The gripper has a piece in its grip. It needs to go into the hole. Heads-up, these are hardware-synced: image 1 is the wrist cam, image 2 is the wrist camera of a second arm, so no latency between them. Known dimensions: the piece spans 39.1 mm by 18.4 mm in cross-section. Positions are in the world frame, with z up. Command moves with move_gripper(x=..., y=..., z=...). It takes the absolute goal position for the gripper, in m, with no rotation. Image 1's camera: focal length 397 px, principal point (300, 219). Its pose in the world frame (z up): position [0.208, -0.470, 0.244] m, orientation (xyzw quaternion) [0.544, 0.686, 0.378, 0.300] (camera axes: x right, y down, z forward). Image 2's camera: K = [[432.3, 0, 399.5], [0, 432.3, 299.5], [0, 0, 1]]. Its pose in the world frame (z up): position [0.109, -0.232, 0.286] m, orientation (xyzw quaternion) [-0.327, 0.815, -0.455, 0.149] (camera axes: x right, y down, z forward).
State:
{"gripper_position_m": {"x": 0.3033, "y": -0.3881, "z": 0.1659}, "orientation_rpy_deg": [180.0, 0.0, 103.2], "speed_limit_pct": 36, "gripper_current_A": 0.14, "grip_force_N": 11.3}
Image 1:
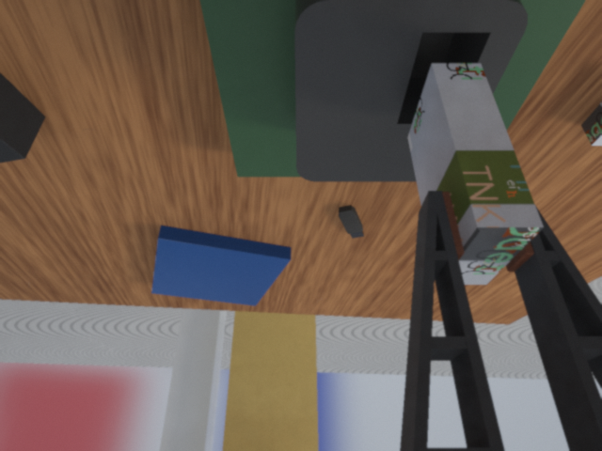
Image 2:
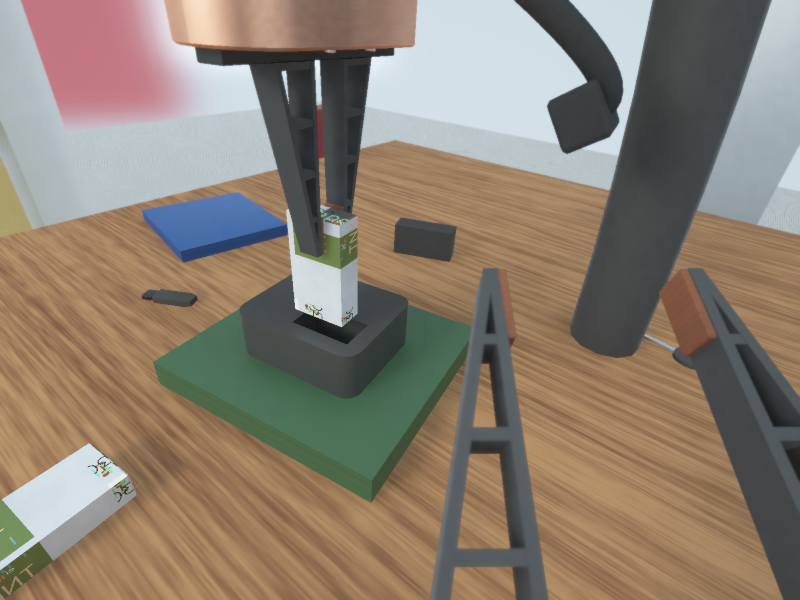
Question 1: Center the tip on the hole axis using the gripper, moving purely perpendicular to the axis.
move_gripper(x=0.3004, y=-0.3887, z=0.1659)
